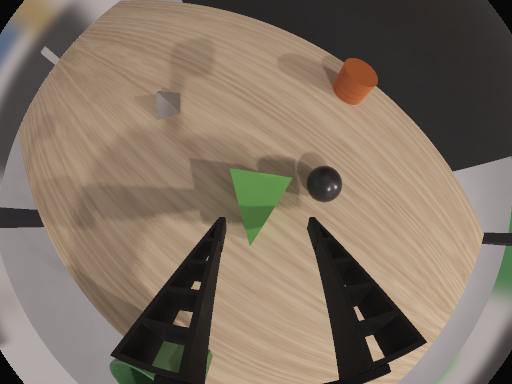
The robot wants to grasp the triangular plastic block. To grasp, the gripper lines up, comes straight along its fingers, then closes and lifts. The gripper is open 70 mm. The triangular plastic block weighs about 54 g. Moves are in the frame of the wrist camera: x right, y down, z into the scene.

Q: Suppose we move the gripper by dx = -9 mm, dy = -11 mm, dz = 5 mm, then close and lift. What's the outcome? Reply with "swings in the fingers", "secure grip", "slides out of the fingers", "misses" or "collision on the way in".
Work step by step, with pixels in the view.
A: Open fingertips: (216, 209) and (296, 210)
Their height above the table: 38 mm
Way in: clear.
Between the pads: nothing. They close 7 mm short of it.
Answer: misses

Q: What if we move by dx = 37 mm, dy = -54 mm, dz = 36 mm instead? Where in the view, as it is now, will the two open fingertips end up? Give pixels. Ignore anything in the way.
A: (267, 165) and (331, 167)

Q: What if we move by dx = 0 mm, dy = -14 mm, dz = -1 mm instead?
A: (225, 206) and (308, 206)

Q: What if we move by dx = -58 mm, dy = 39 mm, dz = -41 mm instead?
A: (146, 278) and (236, 289)
